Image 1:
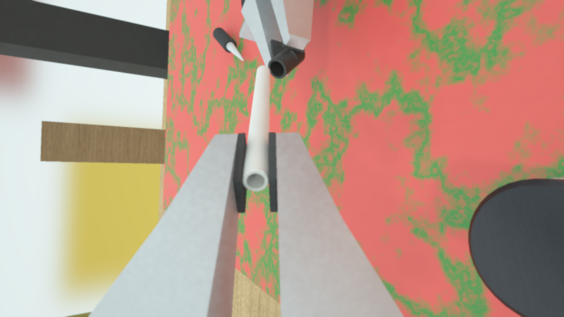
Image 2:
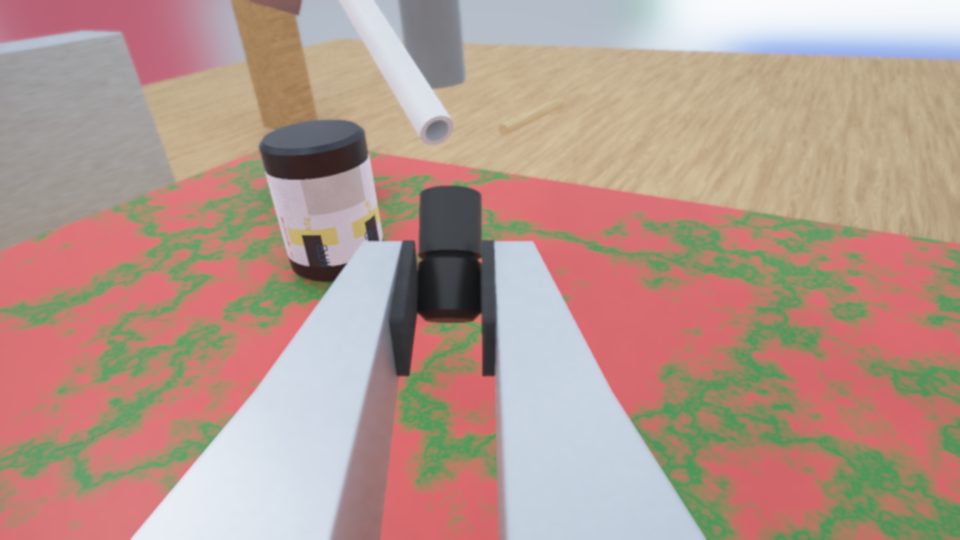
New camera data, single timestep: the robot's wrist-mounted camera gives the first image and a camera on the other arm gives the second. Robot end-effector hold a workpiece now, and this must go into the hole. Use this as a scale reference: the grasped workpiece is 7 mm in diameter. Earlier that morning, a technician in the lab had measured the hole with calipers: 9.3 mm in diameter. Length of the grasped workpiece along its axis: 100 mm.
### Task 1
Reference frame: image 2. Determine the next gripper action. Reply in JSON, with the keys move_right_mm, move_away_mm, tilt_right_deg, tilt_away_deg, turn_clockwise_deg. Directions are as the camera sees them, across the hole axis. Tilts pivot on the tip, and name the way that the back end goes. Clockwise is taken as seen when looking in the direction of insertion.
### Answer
{"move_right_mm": 2.8, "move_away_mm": 2.2, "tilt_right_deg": 23, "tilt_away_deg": -25, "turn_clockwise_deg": 0}
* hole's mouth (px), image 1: (276, 68)
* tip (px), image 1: (263, 72)
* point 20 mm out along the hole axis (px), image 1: (257, 84)
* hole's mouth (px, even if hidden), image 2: (450, 195)
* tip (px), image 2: (437, 130)
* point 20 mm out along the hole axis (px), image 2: (451, 99)
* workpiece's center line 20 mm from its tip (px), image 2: (400, 72)
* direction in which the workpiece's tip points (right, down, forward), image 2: [0.42, 0.75, -0.52]
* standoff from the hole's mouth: 12.2 mm
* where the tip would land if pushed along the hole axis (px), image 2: (436, 191)
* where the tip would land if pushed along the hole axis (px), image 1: (275, 62)
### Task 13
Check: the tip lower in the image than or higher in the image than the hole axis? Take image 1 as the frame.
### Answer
higher
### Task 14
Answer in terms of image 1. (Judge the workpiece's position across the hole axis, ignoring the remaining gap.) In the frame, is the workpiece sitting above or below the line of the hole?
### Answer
Above
